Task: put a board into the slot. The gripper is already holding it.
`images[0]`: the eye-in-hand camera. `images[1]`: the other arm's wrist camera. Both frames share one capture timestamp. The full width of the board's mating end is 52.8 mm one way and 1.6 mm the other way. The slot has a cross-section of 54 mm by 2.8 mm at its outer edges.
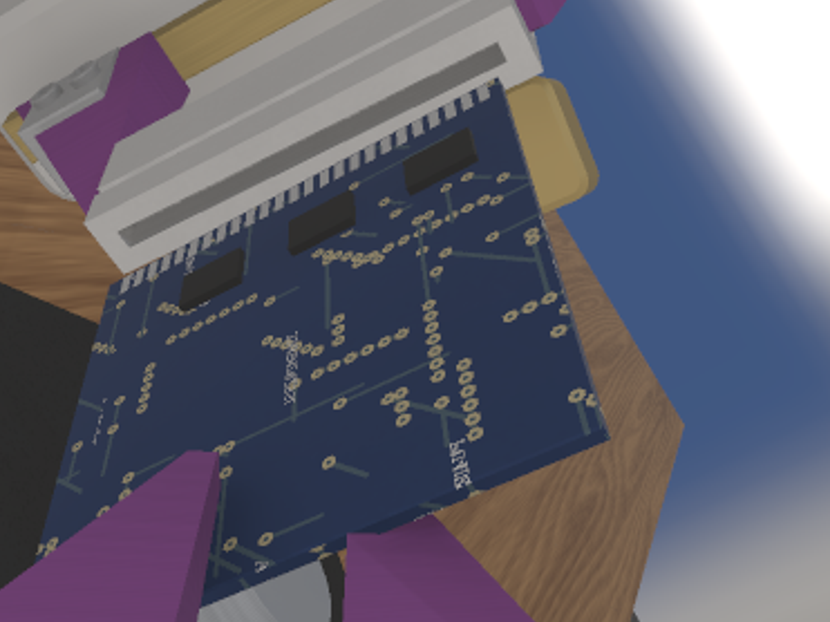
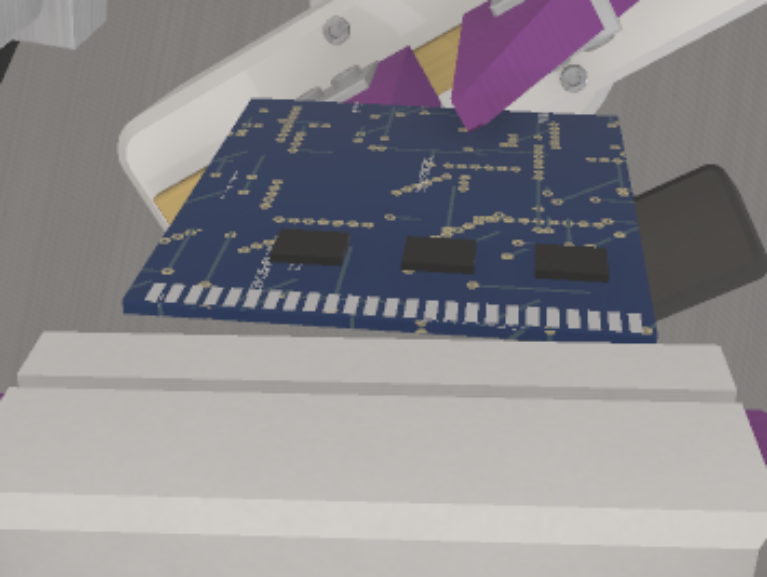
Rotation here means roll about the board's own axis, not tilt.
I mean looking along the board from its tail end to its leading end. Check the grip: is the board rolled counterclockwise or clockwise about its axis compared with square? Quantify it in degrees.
Counterclockwise, 31°
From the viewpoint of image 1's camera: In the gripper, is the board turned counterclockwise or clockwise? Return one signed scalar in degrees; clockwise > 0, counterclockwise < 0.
-31
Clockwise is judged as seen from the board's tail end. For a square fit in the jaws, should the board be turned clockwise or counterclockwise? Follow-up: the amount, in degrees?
Clockwise, 31°
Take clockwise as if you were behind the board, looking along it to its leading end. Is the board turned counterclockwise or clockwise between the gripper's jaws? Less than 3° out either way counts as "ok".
Counterclockwise
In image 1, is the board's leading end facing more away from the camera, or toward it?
Away
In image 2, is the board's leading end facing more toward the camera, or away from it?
Toward
